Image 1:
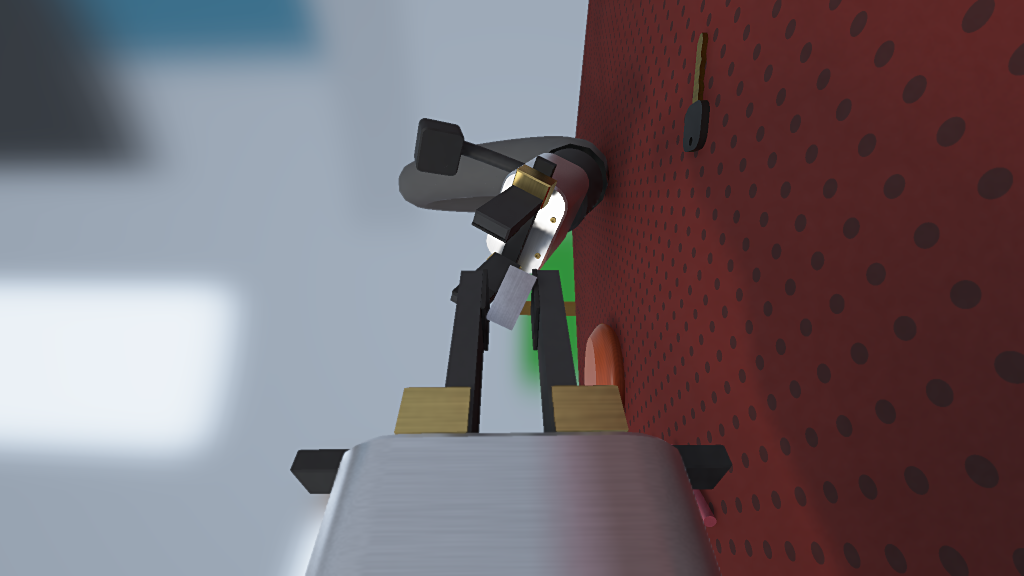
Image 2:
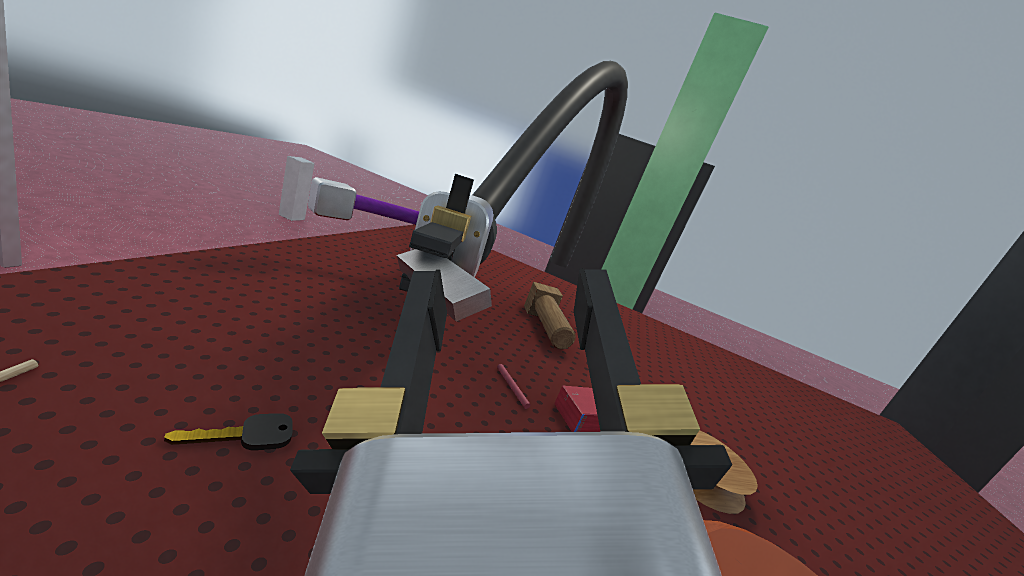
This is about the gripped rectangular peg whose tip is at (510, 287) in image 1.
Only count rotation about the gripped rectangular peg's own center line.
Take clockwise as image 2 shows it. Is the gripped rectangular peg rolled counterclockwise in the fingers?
Yes

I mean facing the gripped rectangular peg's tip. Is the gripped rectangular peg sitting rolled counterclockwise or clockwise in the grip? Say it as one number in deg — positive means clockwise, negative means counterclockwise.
-26

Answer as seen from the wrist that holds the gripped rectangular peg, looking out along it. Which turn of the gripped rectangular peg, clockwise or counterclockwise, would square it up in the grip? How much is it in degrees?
26° counterclockwise
